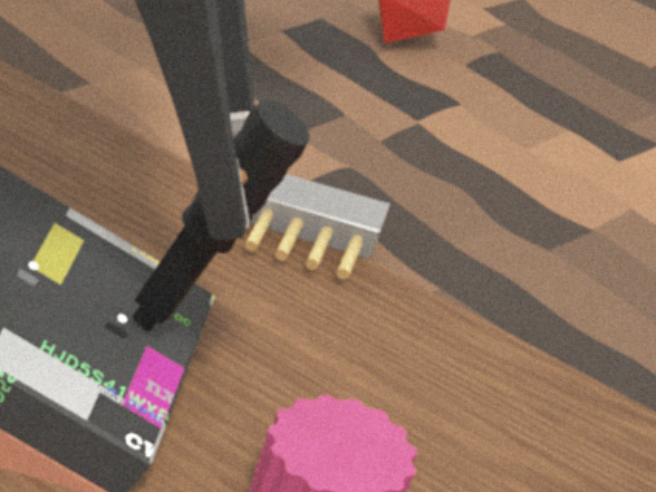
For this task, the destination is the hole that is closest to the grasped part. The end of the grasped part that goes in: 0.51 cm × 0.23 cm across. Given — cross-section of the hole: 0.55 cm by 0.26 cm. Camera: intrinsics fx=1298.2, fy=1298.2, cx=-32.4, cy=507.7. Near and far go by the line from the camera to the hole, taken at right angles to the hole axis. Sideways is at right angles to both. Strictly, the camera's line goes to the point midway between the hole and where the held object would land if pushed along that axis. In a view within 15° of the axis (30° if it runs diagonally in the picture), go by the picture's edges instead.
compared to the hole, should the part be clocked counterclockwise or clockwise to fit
counterclockwise
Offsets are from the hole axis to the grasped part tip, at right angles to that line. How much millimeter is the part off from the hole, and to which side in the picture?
3.5 mm to the right
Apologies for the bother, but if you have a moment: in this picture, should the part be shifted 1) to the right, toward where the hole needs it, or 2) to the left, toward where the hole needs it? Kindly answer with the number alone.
2
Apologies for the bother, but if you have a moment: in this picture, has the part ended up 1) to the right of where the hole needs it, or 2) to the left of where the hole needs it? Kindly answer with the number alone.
1
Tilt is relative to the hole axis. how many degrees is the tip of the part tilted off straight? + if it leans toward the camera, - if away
-9°
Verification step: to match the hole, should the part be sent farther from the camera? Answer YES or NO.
NO
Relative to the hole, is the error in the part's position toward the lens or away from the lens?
Away from the lens
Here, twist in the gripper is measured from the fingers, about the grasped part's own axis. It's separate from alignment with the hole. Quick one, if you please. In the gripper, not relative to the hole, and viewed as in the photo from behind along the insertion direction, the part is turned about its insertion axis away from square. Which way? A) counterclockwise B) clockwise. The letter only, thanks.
B
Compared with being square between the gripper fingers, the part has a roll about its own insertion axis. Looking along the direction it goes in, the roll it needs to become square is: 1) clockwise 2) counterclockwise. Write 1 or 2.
2
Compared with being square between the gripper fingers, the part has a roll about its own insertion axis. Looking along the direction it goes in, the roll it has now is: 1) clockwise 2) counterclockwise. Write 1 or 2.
1
